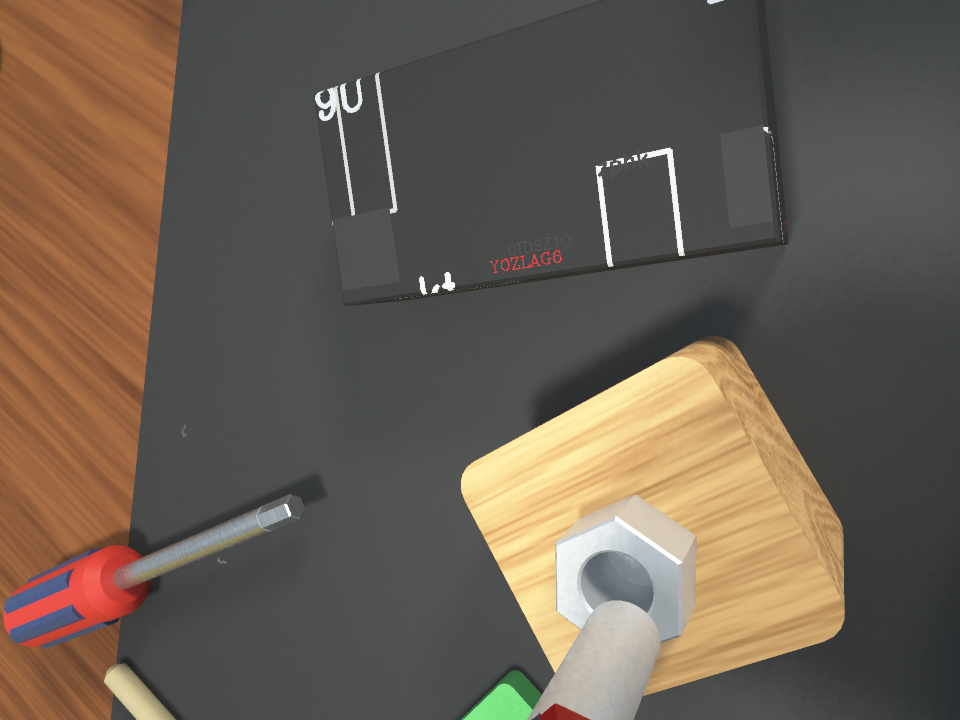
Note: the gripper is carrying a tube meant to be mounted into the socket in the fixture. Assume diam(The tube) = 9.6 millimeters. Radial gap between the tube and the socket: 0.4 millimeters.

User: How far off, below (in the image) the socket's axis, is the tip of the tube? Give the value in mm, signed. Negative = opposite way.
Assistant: 3.0
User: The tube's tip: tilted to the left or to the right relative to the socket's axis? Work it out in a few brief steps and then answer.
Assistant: Tip at [623, 635]
10 mm back along its center line: [602, 677]
If it were straight, that would be at [600, 675]
The difference has a component of 2.5 px to the right
At about 8.56 px/mm, that's 2.5 / 8.56 = 0.3 mm
Its tail end leans asin(0.3 / 10) = 2° that way, so its tip points to the left
Answer: Left
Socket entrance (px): [615, 589]
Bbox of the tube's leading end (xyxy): [587, 600, 660, 670]
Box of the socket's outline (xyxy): [580, 552, 652, 624]
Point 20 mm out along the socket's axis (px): [566, 660]
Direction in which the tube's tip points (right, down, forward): [0.42, -0.15, 0.90]
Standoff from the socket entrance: 6.4 mm
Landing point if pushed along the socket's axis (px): [635, 614]
